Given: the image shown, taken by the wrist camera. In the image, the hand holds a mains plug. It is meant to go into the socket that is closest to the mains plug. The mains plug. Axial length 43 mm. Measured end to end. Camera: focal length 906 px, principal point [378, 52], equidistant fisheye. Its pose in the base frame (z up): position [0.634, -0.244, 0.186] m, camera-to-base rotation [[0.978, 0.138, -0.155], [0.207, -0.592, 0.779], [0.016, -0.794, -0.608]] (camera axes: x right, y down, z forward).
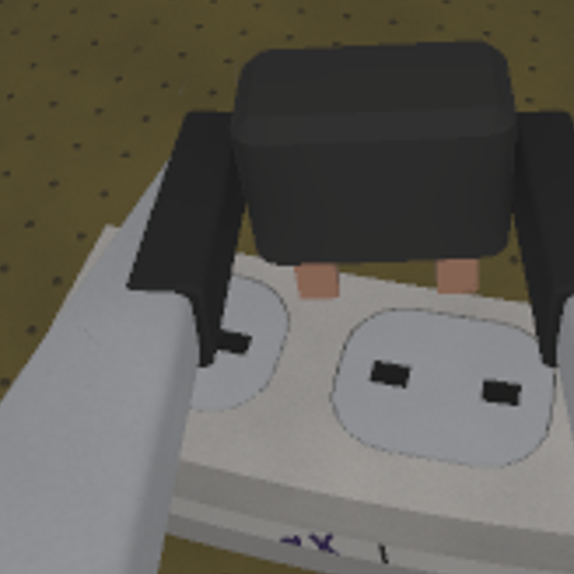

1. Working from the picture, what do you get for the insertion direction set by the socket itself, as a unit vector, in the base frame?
[0.00, 0.00, -1.00]
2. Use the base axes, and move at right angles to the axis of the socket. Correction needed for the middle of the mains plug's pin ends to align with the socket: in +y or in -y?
+y
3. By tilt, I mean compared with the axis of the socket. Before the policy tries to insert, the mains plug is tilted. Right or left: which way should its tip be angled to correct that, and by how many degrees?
Left, 4 degrees
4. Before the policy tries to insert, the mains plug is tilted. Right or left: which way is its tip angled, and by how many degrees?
Right, 4 degrees
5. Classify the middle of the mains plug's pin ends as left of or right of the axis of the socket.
left
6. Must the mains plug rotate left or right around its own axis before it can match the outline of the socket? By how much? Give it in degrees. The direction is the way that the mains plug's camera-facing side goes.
left, 12°
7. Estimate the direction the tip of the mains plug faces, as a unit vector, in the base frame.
[0.08, 0.00, -1.00]
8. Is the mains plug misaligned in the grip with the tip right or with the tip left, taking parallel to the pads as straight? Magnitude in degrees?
right, 3°
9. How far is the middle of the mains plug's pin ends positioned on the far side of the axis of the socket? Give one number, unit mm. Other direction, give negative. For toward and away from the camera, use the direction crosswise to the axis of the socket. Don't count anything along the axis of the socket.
-5
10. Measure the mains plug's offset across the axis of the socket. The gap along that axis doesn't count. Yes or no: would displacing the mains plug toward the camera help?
No
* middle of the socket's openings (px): [445, 383]
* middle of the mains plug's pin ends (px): [388, 288]
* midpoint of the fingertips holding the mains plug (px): [378, 148]
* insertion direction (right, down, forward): [-0.02, 0.79, 0.61]
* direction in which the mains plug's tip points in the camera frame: [0.06, 0.80, 0.59]
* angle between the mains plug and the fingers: 80°
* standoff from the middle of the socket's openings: 36 mm
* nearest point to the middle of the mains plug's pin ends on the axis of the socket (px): [461, 269]
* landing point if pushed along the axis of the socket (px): [383, 401]
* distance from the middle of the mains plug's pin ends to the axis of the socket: 13 mm
